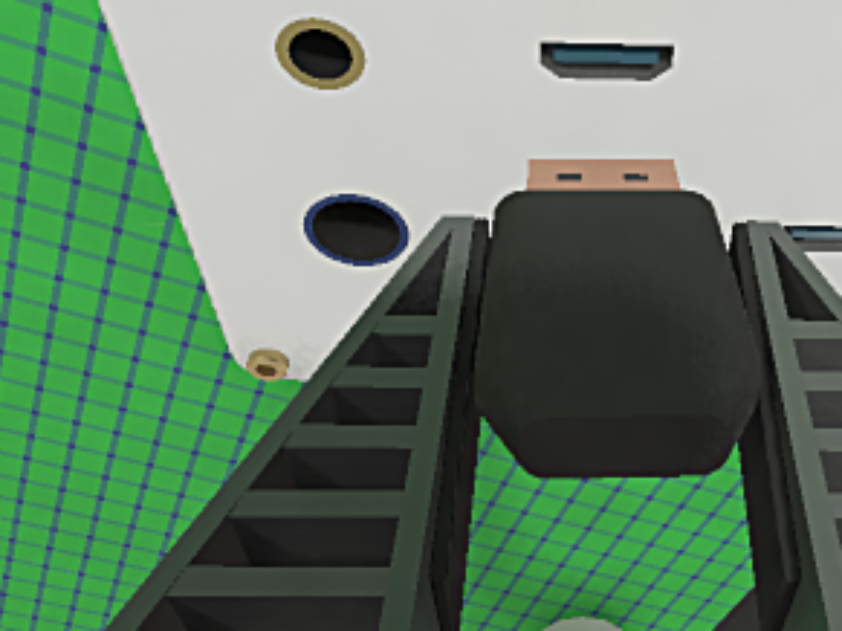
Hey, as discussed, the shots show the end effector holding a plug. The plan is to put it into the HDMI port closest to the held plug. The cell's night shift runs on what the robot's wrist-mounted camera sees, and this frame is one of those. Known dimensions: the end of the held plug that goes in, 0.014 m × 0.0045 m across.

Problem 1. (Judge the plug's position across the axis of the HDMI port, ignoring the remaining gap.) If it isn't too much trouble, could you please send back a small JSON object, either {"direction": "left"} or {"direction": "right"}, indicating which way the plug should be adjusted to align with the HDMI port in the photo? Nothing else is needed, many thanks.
{"direction": "right"}
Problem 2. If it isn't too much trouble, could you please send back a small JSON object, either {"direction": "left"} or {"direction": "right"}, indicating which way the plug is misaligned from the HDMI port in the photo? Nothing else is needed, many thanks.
{"direction": "left"}
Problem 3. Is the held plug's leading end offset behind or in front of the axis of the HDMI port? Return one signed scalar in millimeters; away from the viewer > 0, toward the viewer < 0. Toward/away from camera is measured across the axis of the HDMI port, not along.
+3
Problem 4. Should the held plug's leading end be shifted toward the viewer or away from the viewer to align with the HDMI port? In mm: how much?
Toward, 3 mm
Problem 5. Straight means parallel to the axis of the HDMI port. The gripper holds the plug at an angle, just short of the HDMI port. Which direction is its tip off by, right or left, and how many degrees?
Left, 2.3 degrees
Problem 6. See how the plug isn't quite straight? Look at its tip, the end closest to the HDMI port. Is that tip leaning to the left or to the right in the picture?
Left
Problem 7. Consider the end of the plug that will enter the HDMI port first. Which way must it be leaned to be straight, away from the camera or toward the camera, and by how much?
Toward the camera, 16.5°
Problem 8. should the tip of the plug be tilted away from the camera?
no
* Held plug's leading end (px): [600, 178]
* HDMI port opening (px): [606, 61]
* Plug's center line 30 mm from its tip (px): [617, 371]
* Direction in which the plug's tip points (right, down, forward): [-0.06, -0.44, 0.89]
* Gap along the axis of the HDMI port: 15 mm
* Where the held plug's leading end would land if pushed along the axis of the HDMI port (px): [600, 82]
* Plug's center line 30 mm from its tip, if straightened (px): [601, 452]
